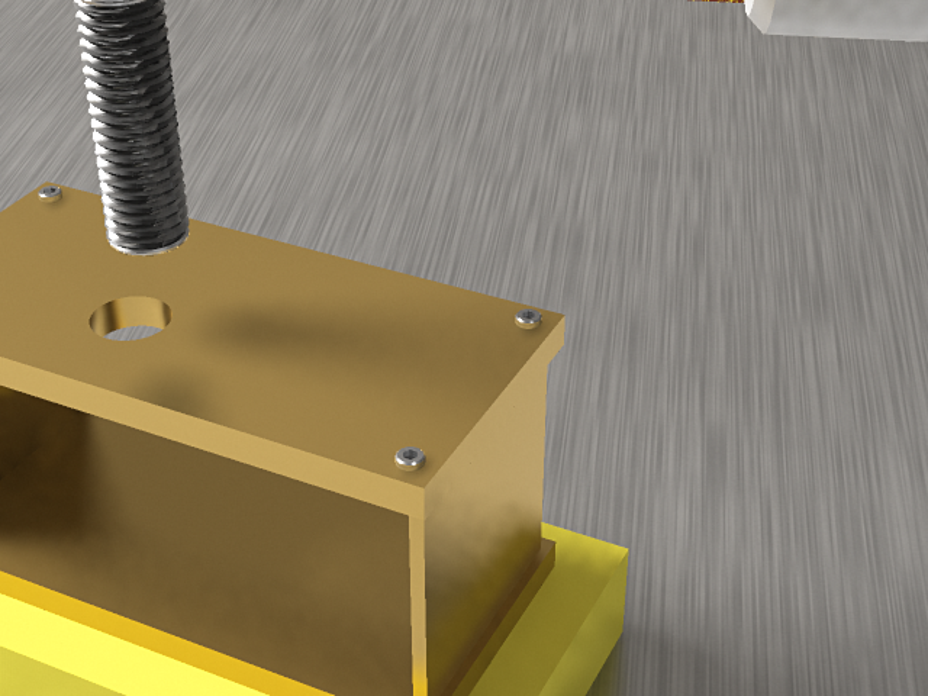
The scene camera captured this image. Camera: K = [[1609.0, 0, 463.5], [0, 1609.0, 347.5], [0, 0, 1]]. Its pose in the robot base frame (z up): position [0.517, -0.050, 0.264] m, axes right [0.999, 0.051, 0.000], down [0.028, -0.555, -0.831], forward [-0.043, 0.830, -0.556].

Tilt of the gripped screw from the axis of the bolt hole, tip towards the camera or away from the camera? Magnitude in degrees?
0°

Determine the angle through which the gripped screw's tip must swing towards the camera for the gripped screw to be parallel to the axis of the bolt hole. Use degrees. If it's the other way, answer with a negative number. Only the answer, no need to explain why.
0

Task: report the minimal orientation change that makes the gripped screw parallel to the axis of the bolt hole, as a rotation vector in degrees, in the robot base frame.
[0, 0, 0]

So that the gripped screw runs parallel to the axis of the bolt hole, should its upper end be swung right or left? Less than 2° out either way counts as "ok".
ok

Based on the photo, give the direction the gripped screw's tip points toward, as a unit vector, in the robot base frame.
[0.00, 0.00, -1.00]

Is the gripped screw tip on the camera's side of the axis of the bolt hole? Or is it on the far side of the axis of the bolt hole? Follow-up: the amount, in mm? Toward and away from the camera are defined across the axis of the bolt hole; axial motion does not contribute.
Camera's side, 1.9 mm

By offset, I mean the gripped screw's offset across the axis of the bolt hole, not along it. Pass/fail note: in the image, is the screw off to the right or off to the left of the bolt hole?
Off to the right

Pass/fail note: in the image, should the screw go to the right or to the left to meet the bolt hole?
To the left

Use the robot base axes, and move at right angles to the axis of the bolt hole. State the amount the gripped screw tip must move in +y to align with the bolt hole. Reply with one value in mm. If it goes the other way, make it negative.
0.3

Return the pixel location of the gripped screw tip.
(148, 237)

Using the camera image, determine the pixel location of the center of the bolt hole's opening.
(130, 318)

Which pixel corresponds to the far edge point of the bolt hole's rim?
(128, 296)

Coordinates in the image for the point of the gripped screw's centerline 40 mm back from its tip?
(124, 41)

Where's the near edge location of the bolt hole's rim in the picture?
(133, 340)

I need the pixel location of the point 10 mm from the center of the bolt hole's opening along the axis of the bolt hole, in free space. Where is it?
(125, 274)

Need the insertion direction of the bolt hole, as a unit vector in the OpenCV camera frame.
[0.00, 0.83, 0.56]

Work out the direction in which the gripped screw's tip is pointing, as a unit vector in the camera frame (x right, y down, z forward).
[0.00, 0.83, 0.56]

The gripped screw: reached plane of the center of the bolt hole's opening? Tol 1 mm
No

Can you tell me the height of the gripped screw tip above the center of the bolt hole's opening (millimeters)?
18.8 mm

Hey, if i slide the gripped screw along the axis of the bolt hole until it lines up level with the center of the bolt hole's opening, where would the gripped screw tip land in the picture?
(159, 319)
